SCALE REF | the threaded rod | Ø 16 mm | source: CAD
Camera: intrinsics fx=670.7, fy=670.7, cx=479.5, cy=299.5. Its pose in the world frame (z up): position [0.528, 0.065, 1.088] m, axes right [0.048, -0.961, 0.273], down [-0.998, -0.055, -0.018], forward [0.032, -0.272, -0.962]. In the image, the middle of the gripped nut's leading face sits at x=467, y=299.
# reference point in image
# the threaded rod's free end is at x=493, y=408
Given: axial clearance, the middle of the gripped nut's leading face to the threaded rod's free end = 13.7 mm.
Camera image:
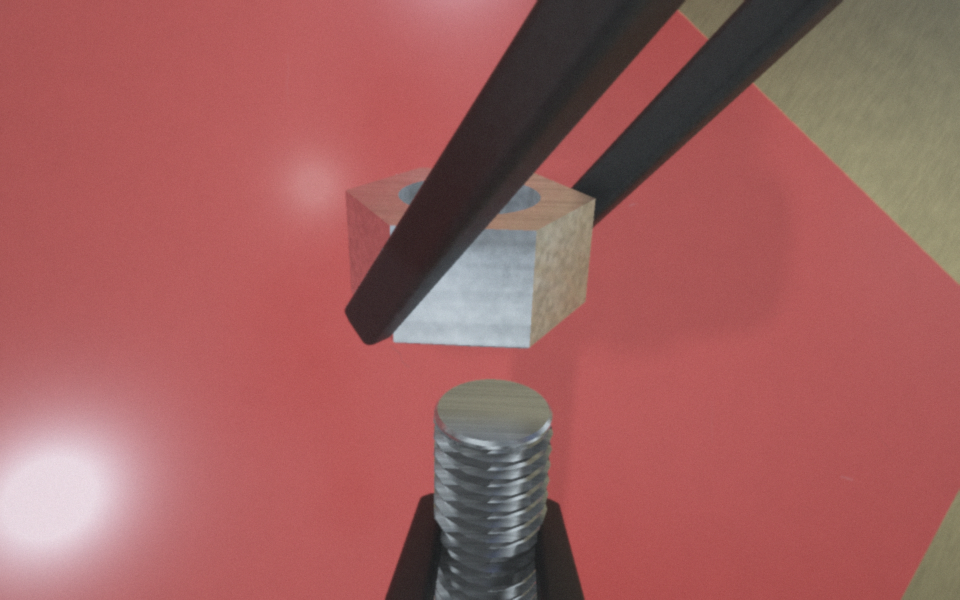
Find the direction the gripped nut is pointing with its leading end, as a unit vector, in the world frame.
[-0.90, -0.14, -0.42]
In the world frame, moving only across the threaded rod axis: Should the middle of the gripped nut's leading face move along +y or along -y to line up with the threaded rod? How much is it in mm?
-y, 3 mm
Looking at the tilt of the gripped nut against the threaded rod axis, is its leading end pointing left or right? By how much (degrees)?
0°
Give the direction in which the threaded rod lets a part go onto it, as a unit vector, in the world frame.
[-0.90, -0.14, -0.42]
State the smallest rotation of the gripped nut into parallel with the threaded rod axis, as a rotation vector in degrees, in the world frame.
[0, 0, 0]
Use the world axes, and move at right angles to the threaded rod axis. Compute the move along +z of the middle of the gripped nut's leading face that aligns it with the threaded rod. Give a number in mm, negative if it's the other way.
4
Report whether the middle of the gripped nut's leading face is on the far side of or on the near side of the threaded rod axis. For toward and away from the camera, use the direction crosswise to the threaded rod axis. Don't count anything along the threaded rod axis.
Far side
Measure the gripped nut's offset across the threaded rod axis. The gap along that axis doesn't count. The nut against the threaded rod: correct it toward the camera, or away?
toward the camera
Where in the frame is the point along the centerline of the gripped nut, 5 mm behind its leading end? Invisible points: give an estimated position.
x=468, y=262
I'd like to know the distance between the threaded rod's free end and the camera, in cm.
8.8 cm
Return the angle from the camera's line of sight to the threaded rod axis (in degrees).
57°
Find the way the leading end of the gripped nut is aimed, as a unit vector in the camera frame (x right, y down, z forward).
[-0.02, 0.91, 0.41]
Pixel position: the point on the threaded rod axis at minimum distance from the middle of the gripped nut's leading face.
x=497, y=312
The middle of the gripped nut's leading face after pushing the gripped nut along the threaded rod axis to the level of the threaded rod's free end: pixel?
x=466, y=391
